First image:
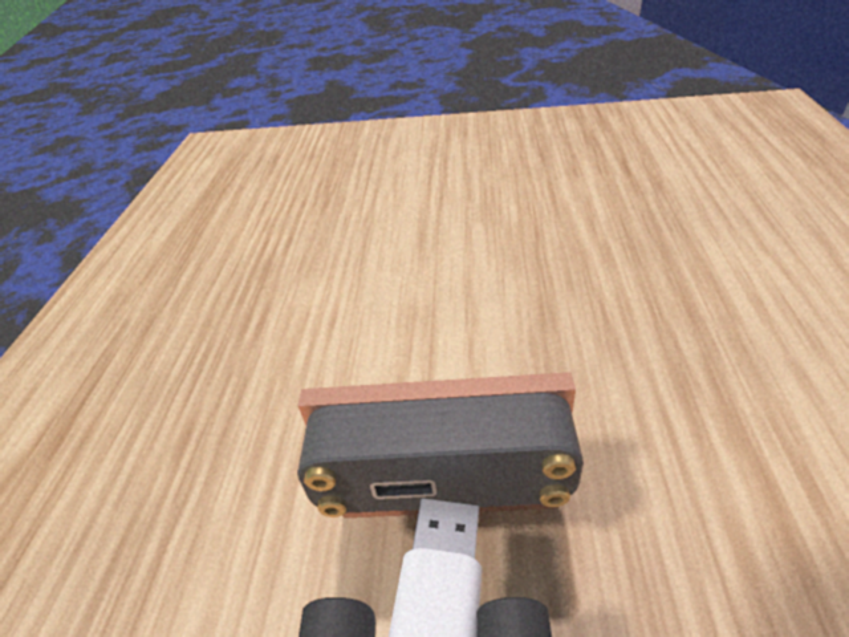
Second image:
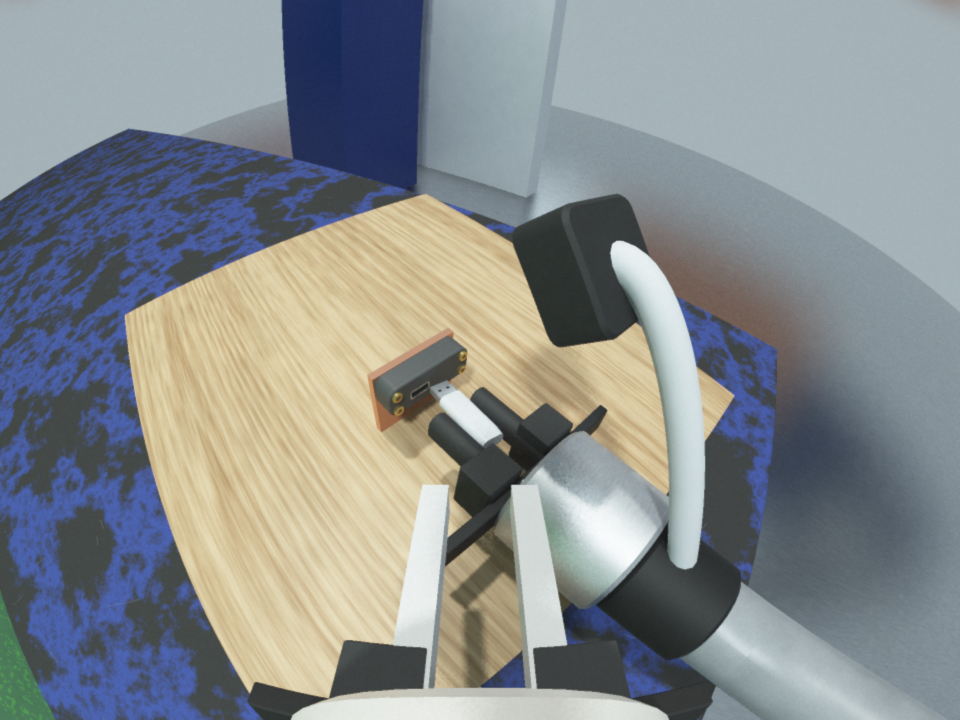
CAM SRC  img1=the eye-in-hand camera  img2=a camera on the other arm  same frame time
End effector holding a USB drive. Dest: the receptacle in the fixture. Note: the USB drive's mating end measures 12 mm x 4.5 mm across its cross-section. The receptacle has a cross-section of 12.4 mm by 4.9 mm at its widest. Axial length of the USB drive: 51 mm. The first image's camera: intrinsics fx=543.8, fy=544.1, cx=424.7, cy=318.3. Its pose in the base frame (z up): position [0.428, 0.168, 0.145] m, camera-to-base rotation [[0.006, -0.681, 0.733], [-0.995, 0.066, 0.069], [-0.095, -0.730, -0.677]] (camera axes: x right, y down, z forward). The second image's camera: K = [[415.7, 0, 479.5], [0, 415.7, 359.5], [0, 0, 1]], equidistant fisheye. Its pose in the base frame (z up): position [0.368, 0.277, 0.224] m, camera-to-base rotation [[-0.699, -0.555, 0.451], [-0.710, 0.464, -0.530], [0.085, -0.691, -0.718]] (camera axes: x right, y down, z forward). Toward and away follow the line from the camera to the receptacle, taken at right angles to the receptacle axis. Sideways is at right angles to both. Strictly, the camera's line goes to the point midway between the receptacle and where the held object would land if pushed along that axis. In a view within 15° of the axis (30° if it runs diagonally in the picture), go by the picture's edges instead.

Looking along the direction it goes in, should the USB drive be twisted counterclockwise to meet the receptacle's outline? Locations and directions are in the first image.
Yes.
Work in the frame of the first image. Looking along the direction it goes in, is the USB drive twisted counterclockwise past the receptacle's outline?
No.
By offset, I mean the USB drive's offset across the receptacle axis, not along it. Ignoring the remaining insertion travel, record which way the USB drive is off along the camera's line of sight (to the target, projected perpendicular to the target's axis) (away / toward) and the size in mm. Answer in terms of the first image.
Toward, 1.2 mm
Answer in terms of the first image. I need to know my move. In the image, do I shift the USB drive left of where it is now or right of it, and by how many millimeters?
Left of it, 9.8 mm
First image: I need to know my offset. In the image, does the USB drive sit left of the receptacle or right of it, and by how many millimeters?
Right of it, 9.8 mm
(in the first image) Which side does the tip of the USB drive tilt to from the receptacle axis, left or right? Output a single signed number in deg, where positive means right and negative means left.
9
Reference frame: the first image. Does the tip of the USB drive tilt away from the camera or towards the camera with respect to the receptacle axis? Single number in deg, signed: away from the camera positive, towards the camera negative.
7
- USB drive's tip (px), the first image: [449, 508]
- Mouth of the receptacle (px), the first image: [403, 489]
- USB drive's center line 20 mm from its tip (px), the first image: [437, 604]
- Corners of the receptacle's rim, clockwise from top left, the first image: [373, 485], [431, 482], [433, 494], [377, 496]
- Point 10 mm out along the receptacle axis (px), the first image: [402, 534]
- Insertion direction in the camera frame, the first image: [0.00, -0.68, 0.73]
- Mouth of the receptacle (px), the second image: [420, 390]
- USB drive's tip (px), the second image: [438, 386]
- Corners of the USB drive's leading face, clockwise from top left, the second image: [429, 387], [447, 379], [446, 385], [429, 392]
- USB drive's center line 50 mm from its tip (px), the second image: [491, 440]
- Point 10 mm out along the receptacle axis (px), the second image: [431, 400]
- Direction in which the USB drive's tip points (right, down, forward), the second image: [-0.60, -0.52, 0.60]
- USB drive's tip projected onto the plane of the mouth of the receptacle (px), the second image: [433, 381]
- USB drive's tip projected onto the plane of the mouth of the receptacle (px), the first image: [449, 486]
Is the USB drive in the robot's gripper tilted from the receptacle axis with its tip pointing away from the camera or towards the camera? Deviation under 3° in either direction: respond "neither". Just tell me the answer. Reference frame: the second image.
Away
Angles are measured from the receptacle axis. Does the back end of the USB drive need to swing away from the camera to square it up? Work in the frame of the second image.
Yes
